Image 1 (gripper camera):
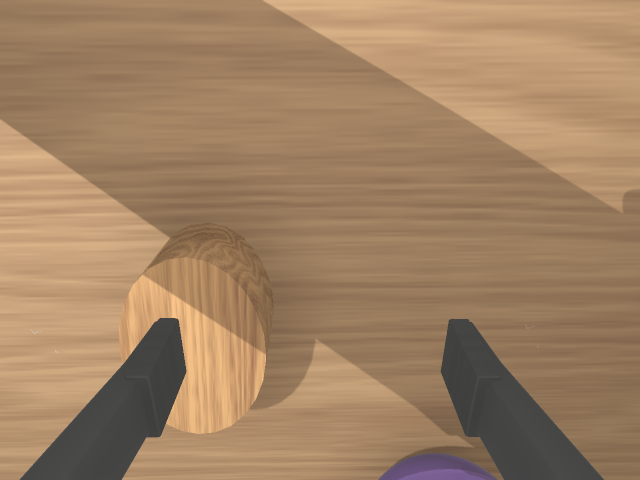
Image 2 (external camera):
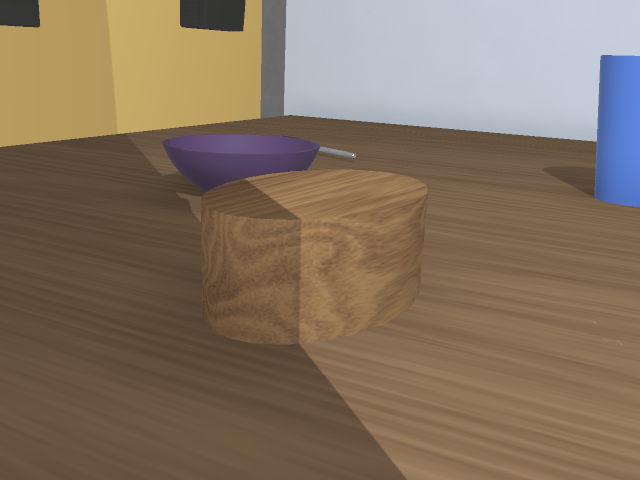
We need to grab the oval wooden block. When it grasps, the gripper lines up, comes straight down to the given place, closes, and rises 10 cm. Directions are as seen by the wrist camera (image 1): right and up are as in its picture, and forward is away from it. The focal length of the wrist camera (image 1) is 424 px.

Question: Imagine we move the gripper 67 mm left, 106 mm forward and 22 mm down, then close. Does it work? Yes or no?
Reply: Yes

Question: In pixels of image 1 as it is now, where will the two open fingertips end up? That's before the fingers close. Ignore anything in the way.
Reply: (127, 338) and (279, 338)

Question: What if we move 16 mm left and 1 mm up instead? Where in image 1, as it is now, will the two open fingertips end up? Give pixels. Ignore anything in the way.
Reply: (137, 341) and (398, 342)

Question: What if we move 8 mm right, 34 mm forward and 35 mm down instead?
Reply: (228, 409) and (440, 409)

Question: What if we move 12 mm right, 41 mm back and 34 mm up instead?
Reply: (178, 248) and (539, 250)

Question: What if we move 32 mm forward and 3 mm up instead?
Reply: (207, 320) and (422, 321)

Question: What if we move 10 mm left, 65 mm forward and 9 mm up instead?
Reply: (204, 295) and (385, 295)

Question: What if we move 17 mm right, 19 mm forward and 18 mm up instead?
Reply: (244, 286) and (474, 287)
